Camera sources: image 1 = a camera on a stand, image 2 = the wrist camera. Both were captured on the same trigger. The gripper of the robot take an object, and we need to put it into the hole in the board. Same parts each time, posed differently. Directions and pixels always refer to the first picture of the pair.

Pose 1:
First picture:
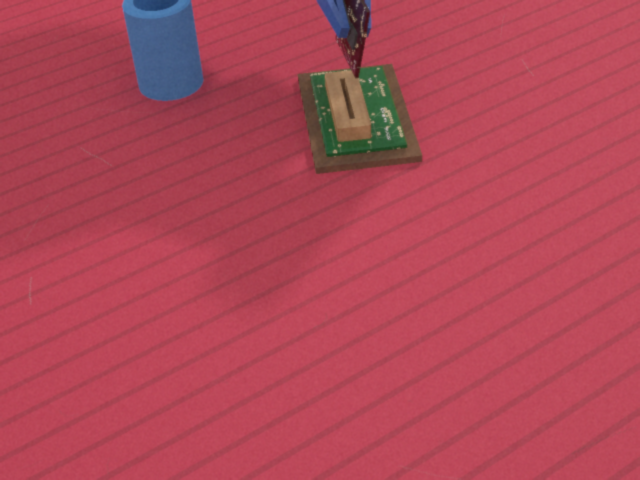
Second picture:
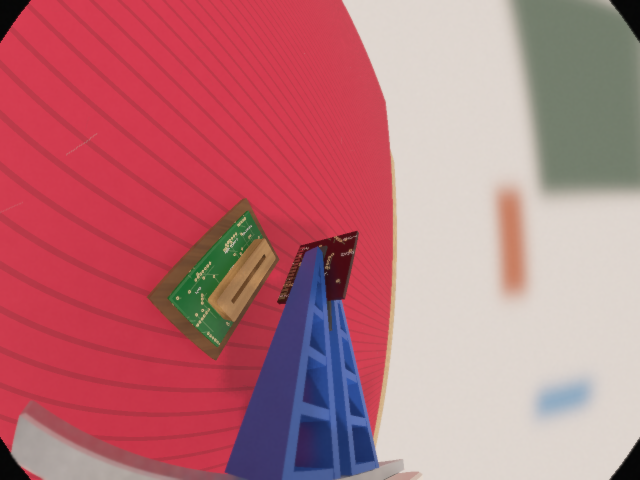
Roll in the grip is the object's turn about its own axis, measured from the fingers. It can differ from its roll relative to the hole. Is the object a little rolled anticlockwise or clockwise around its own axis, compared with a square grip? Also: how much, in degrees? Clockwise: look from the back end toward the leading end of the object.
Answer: 0°

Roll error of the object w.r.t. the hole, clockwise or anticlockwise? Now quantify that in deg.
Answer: anticlockwise, 8°

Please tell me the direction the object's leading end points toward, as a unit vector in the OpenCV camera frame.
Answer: [-0.13, 0.75, 0.64]

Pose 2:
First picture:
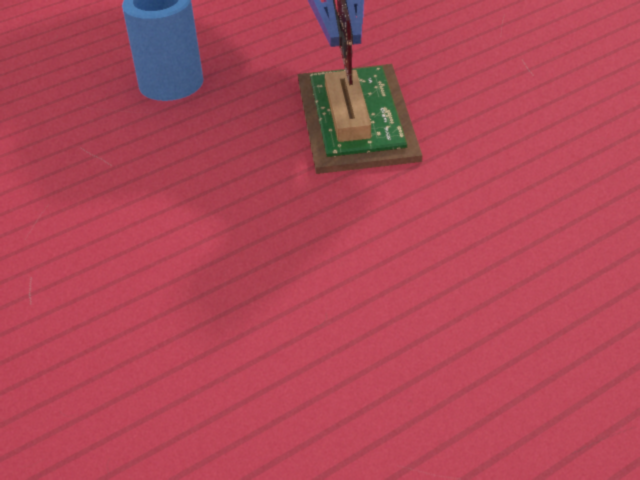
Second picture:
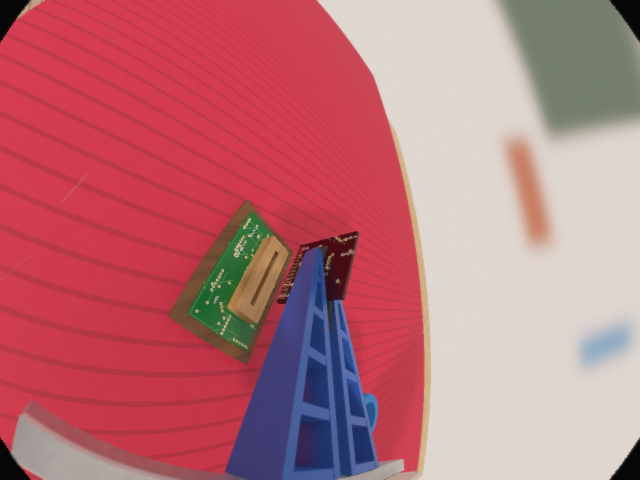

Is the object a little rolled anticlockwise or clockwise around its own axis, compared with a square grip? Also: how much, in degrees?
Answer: 0°

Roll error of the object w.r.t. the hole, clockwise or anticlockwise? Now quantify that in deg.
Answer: 0°

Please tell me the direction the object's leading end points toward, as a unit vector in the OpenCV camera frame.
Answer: [0.05, 0.75, 0.66]
